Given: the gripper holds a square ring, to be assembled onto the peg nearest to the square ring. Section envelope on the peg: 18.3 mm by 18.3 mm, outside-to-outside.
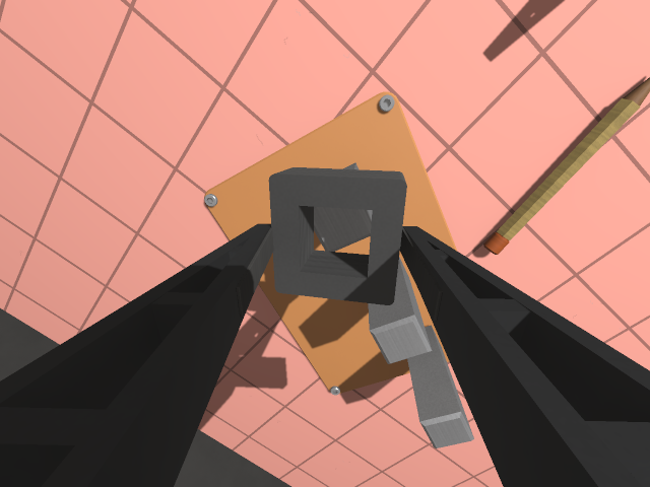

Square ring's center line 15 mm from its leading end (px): (335, 240)
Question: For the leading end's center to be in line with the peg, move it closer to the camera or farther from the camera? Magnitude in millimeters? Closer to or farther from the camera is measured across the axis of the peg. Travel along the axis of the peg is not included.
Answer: Farther, 1 mm
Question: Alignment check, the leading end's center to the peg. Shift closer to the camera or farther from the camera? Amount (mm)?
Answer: Farther, 1 mm
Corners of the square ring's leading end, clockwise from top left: (289, 166), (404, 171), (392, 278), (292, 268)
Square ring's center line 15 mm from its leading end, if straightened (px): (339, 242)
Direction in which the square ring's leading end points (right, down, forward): [0.18, -0.36, 0.92]
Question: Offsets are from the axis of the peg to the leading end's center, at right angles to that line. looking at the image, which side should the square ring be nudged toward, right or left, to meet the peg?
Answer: left
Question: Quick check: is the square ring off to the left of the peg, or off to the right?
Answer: It's off to the right.
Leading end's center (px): (343, 224)
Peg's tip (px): (338, 222)
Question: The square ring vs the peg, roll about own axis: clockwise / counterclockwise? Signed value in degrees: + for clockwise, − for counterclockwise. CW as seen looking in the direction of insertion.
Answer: 28
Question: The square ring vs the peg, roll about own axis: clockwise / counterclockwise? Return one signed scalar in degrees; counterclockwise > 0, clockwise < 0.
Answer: -28
